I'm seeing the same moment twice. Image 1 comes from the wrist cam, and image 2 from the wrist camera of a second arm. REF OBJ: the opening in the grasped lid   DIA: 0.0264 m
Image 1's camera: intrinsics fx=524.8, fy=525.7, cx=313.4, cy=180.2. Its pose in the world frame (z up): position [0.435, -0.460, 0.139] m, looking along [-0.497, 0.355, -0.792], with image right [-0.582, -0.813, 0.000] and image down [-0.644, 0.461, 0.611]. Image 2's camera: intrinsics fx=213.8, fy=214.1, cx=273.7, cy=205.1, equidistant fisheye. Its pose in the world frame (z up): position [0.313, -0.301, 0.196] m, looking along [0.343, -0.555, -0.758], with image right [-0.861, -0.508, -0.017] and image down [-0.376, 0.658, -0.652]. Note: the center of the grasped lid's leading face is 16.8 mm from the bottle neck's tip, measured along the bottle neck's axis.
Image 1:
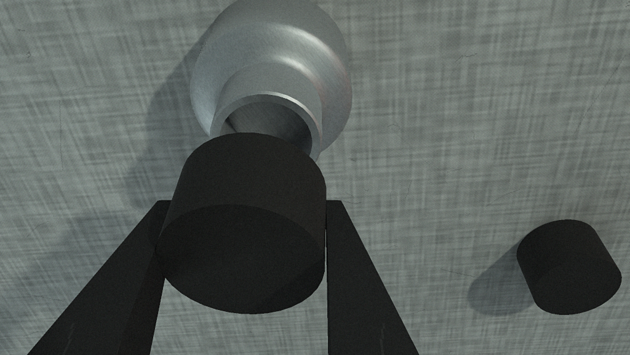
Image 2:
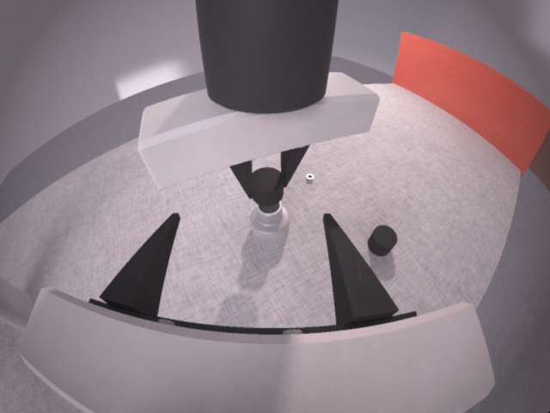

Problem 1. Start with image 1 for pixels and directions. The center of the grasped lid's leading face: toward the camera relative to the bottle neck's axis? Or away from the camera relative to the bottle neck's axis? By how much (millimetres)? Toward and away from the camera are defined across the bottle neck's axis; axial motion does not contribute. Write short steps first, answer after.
Image 1: leading end at (253, 190), bottle neck at (266, 142)
Image 2: leading end at (267, 193), bottle neck at (269, 205)
Let g be the gap along the axis, d the offset away from image 1's camera, and s the offset to the right in image 1
s ≈ -1.1 mm
In image 1 it looks 9.8 mm out along the axis: 0.56 g + 0.83 d + 0.01 s = 9.8
In image 2 it looks 10.4 mm out along the axis: 0.65 g - 0.74 d + 0.14 s = 10.4
Solving: g = 16.8 mm, d = 0.5 mm
Final answer: away, 0.5 mm

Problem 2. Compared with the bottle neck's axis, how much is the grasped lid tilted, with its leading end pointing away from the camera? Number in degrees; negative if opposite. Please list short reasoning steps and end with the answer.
Leading end at (253, 190)
10 mm back along its center line: (247, 226)
If it were straight, that would be at (249, 224)
The difference has a component of 2.7 px away from the camera
At about 3.96 px/mm, that's 2.7 / 3.96 = 0.7 mm
Its rear end leans asin(0.7 / 10) = 4° that way, so its leading end points toward the camera
Final answer: -4

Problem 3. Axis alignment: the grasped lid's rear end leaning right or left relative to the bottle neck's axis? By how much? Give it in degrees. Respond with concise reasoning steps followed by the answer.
Leading end at (253, 190)
10 mm back along its center line: (247, 226)
If it were straight, that would be at (249, 224)
The difference has a component of 1.1 px left
At about 5.41 px/mm, that's 1.1 / 5.41 = 0.2 mm
Its rear end leans asin(0.2 / 10) = 1° that way, so its leading end points right
Final answer: left, 1°
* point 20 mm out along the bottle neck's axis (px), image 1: (258, 199)
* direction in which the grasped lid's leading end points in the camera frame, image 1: [0.03, -0.66, 0.75]
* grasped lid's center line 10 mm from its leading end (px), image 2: (266, 186)
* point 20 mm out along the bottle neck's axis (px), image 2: (268, 190)
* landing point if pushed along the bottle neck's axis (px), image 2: (268, 205)
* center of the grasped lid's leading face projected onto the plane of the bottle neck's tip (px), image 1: (260, 143)
